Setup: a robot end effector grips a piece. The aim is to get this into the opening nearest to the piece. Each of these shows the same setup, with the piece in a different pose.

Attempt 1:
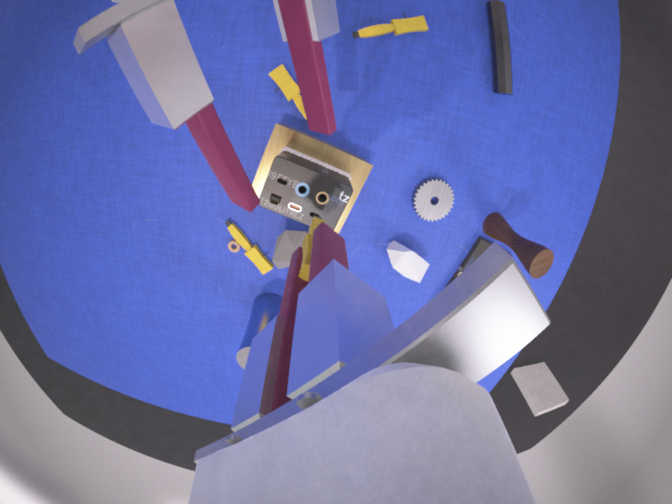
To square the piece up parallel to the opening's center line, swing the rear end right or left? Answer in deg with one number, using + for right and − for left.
-1
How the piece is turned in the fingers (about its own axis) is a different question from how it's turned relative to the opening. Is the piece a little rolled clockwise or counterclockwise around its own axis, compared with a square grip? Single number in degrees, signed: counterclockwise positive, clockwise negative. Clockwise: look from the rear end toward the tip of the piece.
+18
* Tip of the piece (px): (317, 218)
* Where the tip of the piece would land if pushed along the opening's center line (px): (318, 212)
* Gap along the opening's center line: 10.8 mm

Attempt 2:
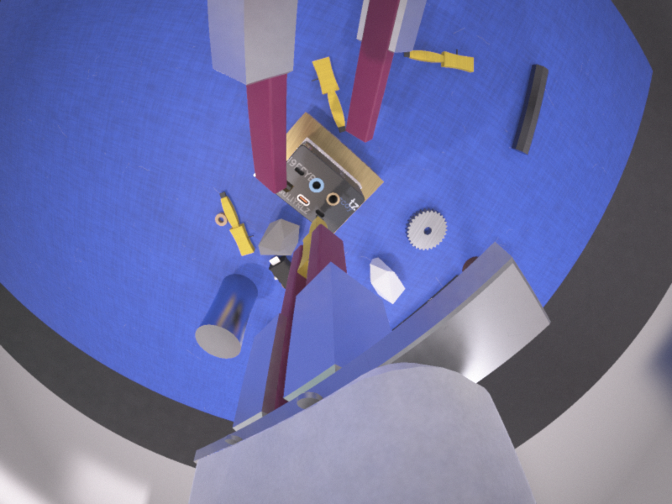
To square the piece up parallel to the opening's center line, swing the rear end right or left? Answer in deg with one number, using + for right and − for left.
0
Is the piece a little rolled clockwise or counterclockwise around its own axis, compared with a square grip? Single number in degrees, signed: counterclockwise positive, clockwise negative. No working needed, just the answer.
0
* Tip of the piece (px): (319, 218)
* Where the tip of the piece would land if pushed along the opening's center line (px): (319, 213)
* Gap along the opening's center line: 9.8 mm

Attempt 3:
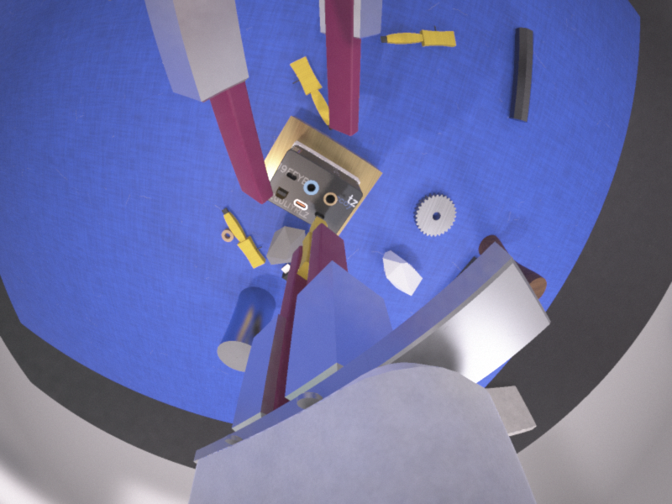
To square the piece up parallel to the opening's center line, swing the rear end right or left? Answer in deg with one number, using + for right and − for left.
0
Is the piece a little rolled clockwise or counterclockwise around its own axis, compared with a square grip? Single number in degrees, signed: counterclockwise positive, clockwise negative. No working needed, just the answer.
+9
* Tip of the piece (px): (319, 218)
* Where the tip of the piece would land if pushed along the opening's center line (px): (319, 215)
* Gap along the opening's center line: 5.0 mm

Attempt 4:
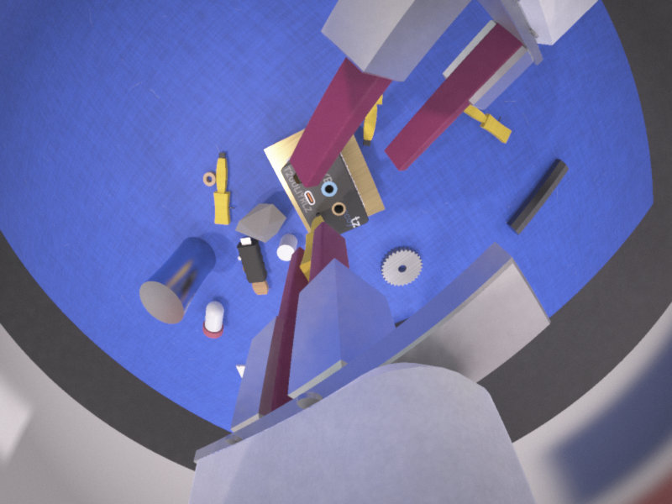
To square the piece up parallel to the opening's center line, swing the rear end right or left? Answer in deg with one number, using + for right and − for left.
0
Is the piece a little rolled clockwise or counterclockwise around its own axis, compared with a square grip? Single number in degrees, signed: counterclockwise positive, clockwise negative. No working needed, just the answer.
-24
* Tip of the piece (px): (320, 217)
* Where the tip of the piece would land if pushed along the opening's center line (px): (320, 217)
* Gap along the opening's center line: 0.2 mm

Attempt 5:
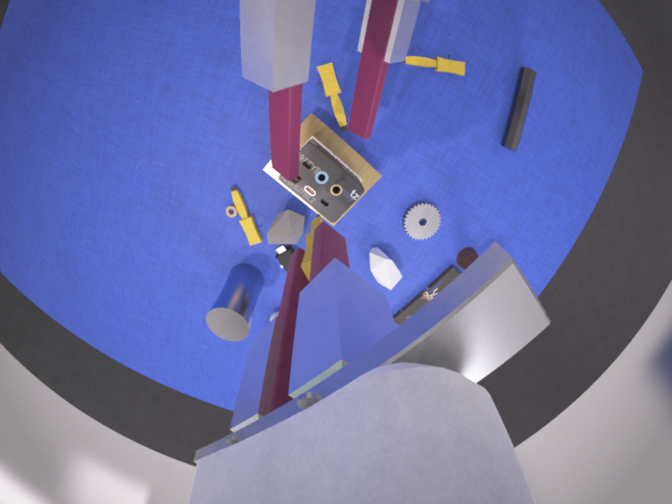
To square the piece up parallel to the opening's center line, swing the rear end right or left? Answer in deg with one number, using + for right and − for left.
0
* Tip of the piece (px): (319, 218)
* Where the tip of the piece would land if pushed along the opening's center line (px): (320, 202)
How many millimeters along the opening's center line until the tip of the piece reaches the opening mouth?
Unclear from this far: probably 27 to 51 mm. A closer look would settle it.

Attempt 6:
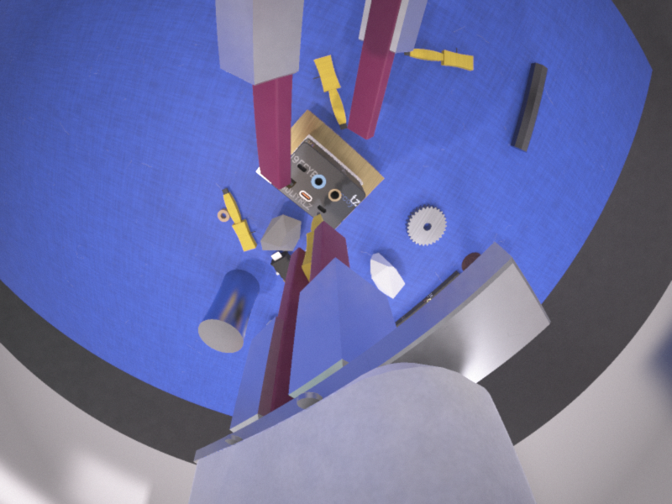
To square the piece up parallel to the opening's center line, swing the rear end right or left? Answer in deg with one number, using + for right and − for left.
0
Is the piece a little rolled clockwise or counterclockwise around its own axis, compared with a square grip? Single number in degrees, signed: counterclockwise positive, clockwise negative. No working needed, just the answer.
-28
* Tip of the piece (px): (319, 216)
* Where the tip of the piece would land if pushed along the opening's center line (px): (320, 209)
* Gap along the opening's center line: 14.8 mm

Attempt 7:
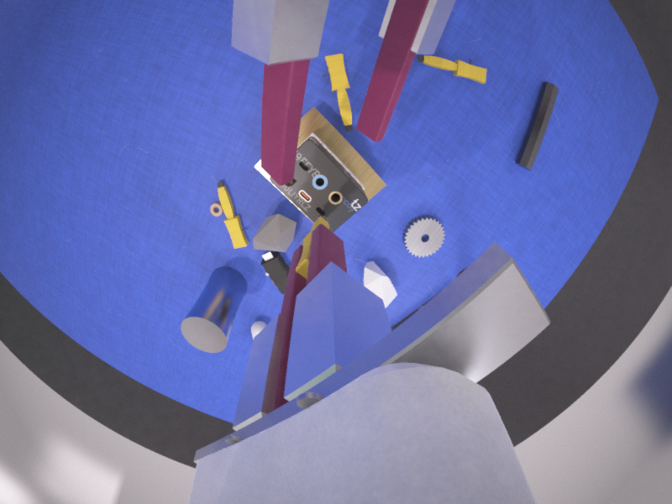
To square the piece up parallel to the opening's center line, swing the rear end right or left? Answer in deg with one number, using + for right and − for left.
+2
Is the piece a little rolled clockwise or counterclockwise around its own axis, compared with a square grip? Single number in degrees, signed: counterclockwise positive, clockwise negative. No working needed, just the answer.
0
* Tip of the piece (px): (322, 218)
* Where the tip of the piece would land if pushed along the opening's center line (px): (322, 216)
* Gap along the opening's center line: 4.9 mm

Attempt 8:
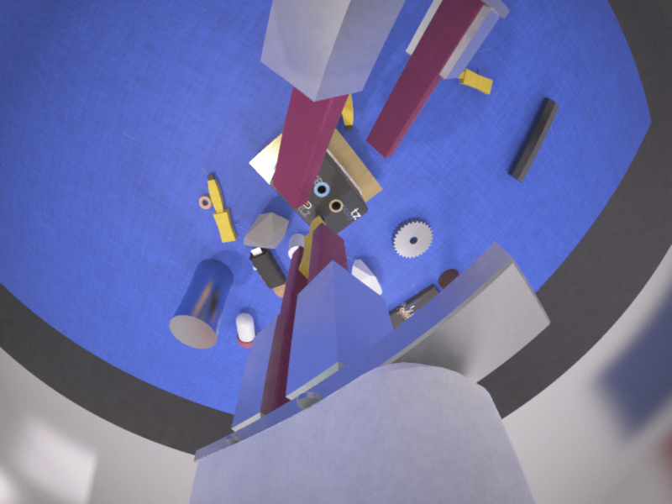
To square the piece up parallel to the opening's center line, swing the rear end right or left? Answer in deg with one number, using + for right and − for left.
+3
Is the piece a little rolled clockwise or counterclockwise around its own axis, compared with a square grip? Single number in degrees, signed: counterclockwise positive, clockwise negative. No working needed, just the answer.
-12
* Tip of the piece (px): (319, 218)
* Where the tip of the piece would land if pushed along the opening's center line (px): (319, 217)
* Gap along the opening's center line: 0.7 mm
